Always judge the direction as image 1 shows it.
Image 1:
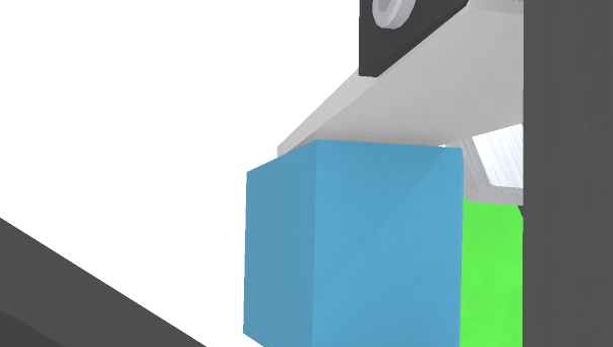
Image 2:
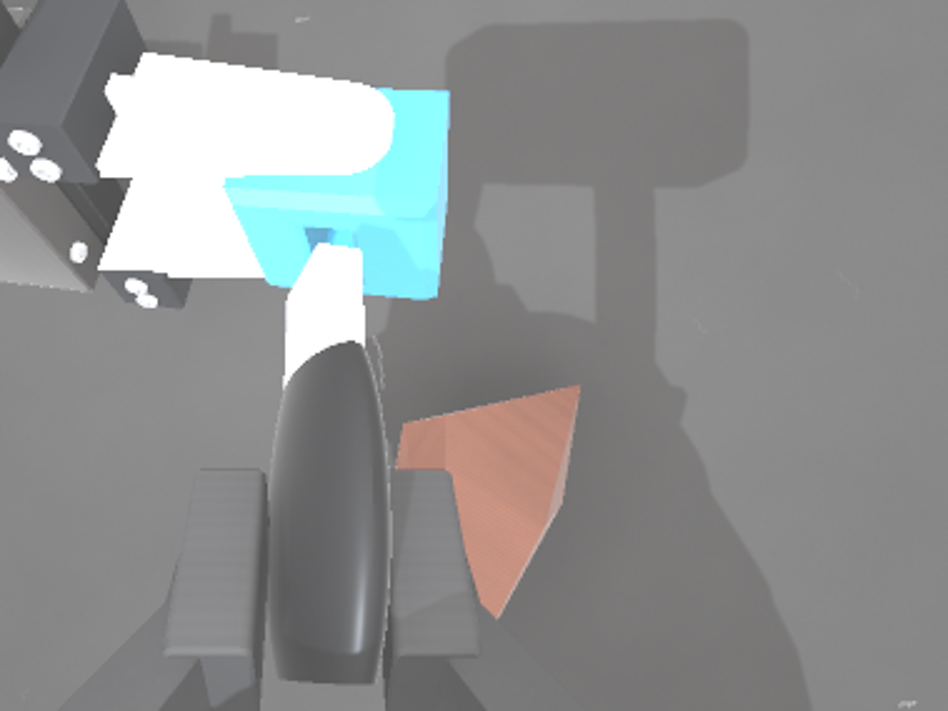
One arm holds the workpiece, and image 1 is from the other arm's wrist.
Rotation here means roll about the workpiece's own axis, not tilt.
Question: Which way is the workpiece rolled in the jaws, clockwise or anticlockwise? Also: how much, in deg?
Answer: 16.6° anticlockwise
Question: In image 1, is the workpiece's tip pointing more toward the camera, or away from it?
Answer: toward
